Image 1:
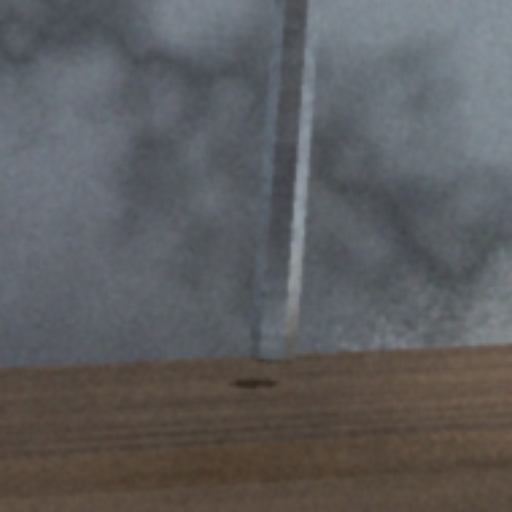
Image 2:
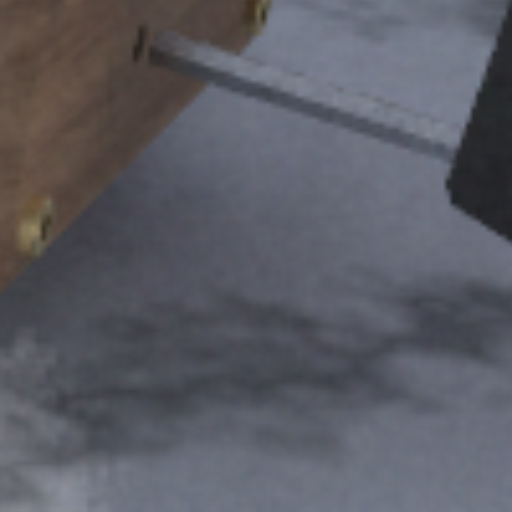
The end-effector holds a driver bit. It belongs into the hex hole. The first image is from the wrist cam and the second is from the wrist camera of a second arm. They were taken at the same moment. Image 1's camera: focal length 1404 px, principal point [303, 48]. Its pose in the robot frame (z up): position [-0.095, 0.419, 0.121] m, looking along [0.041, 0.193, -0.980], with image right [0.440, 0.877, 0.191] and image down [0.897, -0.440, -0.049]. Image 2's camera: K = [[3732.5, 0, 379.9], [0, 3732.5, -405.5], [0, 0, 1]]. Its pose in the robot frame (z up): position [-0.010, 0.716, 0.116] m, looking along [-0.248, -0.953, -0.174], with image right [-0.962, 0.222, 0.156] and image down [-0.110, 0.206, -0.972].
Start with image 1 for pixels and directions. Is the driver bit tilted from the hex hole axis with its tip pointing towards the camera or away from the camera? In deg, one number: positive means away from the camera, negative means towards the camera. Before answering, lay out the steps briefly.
If it were straight, the driver bit would be seen about 80° from end-on
It's seen about 85° from end-on
Its back end leans 85 - 80 = 5° away from the camera, so its tip points towards the camera
Answer: -5
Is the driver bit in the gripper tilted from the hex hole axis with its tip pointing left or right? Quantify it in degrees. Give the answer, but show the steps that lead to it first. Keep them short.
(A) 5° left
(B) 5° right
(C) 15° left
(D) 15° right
Tip at [271, 361]
20 mm back along its center line: [291, 78]
If it were straight, that would be at [268, 76]
The difference has a component of 24.0 px right
At about 14.06 px/mm, that's 24.0 / 14.06 = 1.7 mm
Its back end leans asin(1.7 / 20) = 5° that way, so its tip points left
Answer: A
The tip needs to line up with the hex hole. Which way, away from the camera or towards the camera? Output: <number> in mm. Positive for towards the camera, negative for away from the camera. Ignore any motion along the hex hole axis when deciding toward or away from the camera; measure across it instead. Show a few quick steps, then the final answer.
Image 1: tip at [271, 361], hex hole at [253, 383]
Image 2: tip at [154, 45], hex hole at [140, 42]
Let g be the gap along the axis, d the offset away from image 1's camera, and s the offset to the right in image 1
s ≈ 1.3 mm
In image 1 it looks 1.5 mm out along the axis: 0.98 g + 0.19 d = 1.5
In image 2 it looks 0.0 mm across the axis (down is positive): 0.99 d + 0.15 s = 0.0
Solving: g = 1.6 mm, d = -0.2 mm
Answer: -0.2
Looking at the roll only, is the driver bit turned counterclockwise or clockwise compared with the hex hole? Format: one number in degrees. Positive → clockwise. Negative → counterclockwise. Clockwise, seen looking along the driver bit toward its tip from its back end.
+11
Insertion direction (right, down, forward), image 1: [0.01, 1.00, -0.05]
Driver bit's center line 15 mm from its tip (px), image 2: [322, 101]
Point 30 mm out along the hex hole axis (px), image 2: [491, 120]
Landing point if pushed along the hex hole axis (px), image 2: [136, 41]
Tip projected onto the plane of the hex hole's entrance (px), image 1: [272, 383]
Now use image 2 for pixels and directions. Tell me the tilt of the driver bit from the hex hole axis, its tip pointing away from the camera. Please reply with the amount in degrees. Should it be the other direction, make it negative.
+4
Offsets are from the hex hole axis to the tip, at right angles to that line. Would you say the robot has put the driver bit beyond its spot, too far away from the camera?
No
